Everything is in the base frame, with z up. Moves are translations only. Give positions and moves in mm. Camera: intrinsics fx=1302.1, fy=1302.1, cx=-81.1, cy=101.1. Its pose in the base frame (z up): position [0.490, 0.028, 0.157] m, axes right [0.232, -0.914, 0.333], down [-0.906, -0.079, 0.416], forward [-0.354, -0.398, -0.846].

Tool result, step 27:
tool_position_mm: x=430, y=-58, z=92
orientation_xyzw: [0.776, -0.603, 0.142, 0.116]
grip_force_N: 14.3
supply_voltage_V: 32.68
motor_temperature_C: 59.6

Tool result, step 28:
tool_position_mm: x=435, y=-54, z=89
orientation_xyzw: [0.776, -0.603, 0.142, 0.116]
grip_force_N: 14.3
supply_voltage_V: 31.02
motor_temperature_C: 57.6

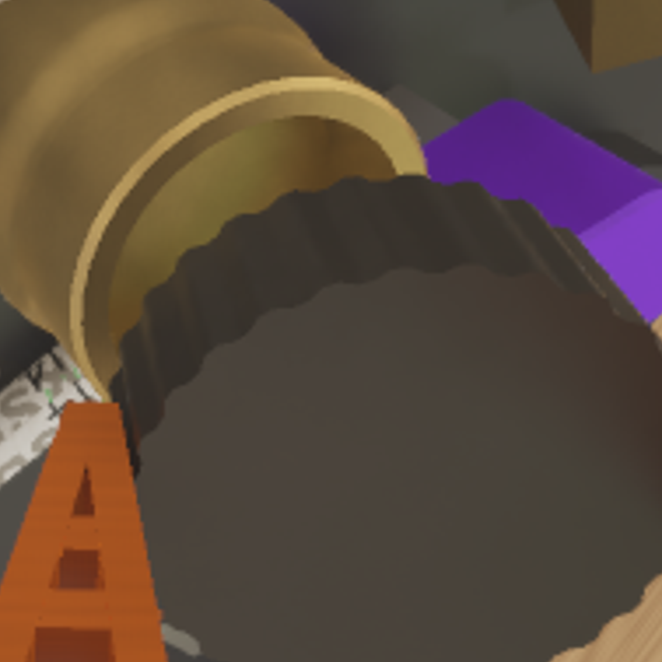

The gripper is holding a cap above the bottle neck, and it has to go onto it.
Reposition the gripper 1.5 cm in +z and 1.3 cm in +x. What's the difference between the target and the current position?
x=13, y=0, z=15
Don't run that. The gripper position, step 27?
x=430, y=-58, z=92
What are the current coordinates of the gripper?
x=435, y=-54, z=89
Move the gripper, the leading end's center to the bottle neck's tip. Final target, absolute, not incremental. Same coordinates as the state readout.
x=439, y=-51, z=75
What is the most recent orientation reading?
[0.776, -0.603, 0.142, 0.116]
